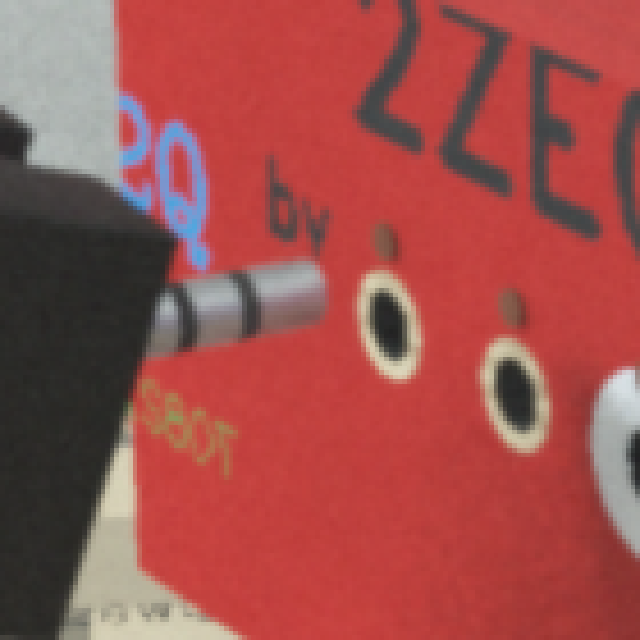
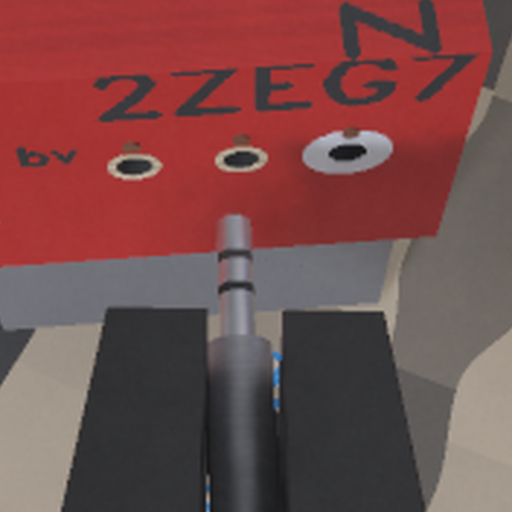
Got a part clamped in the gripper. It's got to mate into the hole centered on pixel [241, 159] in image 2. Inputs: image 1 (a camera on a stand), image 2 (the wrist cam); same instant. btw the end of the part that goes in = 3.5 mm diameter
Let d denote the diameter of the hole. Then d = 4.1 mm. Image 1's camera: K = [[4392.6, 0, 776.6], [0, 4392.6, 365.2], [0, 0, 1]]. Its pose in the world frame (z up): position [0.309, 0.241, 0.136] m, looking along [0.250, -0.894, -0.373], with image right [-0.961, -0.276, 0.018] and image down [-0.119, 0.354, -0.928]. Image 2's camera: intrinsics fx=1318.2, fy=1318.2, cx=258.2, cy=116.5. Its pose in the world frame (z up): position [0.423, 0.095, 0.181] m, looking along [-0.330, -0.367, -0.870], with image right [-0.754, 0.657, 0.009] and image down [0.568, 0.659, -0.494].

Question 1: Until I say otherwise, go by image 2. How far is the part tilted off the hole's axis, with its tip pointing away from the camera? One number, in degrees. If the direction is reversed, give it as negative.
+2

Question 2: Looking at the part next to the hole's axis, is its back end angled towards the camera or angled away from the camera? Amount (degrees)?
2° towards

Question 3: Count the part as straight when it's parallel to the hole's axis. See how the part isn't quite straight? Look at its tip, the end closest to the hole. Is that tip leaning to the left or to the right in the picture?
Right

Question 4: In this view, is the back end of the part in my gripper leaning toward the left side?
Yes
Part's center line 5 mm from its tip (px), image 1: [229, 307]
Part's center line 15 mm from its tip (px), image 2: [238, 356]
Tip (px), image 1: [318, 290]
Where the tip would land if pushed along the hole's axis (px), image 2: [226, 127]
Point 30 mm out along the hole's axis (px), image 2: [263, 421]
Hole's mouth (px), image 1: [516, 394]

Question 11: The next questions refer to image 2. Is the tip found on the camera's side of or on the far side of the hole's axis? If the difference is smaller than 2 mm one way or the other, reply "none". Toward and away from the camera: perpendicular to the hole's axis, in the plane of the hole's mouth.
Camera's side

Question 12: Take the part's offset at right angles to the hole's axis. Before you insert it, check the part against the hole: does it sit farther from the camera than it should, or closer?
Closer
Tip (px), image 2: [233, 218]
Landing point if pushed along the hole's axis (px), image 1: [497, 247]

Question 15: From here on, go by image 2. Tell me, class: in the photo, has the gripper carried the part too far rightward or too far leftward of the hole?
It has carried it too far leftward.

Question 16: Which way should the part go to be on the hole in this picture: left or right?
right

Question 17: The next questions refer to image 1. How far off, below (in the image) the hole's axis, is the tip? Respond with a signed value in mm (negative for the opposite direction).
-7.6

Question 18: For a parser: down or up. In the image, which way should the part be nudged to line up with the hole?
down
